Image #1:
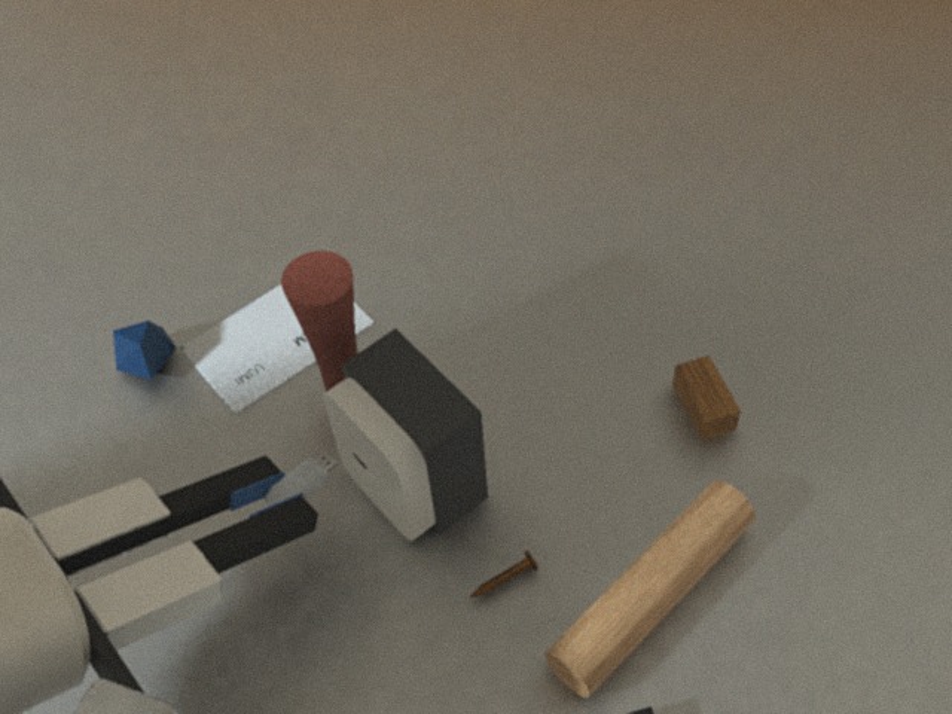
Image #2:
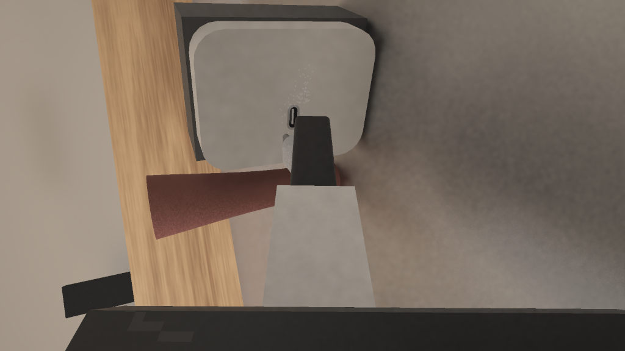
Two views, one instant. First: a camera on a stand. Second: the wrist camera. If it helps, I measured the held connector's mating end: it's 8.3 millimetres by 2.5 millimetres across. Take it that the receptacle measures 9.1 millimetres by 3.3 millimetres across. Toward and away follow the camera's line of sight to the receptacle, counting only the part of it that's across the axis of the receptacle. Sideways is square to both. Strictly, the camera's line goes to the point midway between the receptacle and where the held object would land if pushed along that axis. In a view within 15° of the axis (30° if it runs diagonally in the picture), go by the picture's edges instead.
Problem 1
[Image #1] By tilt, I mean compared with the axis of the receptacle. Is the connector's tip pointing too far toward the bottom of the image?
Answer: No
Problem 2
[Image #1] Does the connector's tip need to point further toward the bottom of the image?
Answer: Yes
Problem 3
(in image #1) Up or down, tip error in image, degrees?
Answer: Up 3.1°
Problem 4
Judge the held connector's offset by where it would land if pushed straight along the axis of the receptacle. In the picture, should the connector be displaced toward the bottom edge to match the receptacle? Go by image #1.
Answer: Yes
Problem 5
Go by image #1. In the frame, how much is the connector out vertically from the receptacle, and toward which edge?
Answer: 8.4 mm, toward the top edge
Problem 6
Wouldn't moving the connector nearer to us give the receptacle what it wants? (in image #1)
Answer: No
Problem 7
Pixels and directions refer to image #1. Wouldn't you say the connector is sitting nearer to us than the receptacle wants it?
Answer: Yes
